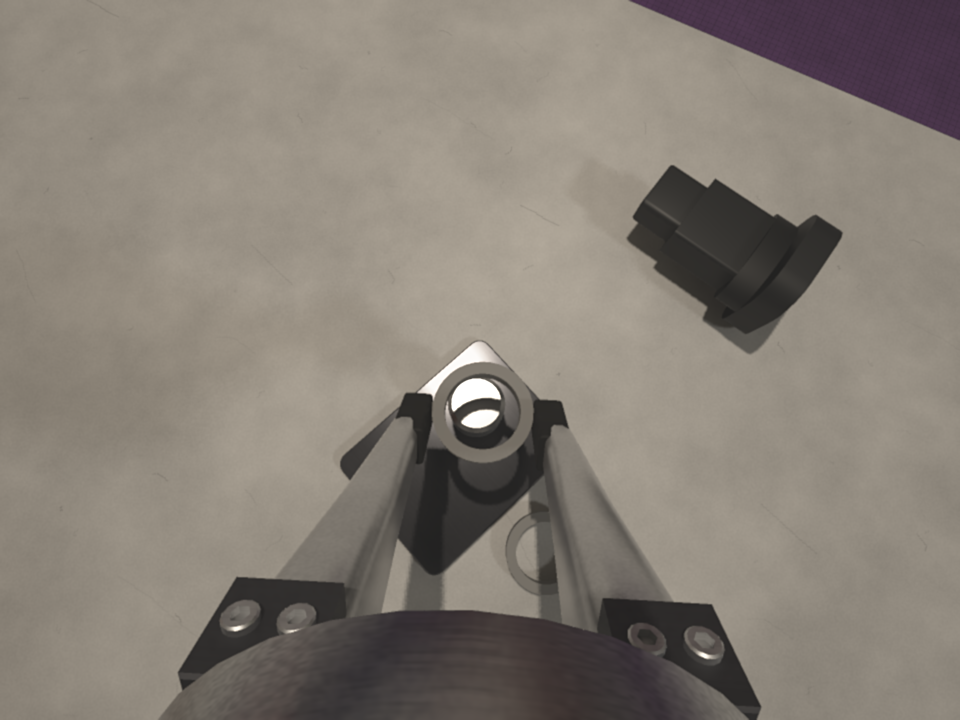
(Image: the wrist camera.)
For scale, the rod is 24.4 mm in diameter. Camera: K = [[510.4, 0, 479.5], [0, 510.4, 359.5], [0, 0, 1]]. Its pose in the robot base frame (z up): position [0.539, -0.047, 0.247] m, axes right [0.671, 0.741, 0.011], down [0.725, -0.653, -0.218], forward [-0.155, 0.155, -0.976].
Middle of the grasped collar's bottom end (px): (482, 413)
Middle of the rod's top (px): (476, 403)
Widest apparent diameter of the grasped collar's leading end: 98 px
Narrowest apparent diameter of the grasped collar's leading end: 96 px
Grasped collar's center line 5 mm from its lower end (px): (482, 411)
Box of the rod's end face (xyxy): [452, 379, 500, 427]
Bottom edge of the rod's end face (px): (476, 427)
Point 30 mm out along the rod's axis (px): (476, 391)
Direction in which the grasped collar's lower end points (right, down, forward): [-0.02, 0.25, 0.97]
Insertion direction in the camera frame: [-0.01, 0.22, 0.98]
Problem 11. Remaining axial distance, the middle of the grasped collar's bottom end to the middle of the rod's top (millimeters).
Can't tell exactly when looking along the axis: probably 27 to 49 mm. A look from the side would help.
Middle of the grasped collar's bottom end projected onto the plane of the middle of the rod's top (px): (481, 422)
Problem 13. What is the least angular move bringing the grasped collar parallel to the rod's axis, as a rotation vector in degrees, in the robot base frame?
[2, 1, 0]
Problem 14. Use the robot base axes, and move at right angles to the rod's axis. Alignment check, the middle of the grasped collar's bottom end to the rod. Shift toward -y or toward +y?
+y
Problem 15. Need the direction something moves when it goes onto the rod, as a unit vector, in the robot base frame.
[0.00, 0.00, -1.00]
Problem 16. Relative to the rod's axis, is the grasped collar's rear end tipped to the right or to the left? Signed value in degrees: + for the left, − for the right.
-0.7
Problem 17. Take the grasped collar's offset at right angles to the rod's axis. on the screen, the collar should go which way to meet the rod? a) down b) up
b
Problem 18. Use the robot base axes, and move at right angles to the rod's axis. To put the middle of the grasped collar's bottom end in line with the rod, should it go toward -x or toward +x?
-x
